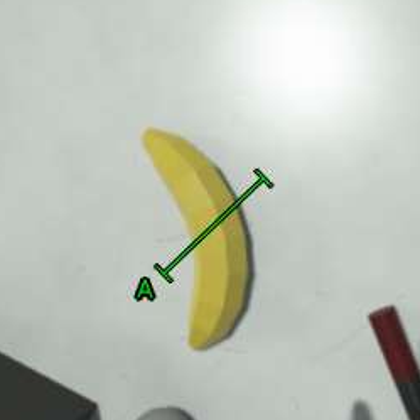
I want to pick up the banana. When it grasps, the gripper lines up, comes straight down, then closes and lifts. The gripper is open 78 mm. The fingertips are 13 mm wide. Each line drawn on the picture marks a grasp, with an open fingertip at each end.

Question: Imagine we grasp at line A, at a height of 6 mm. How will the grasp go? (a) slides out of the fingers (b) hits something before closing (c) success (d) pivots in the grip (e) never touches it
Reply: c
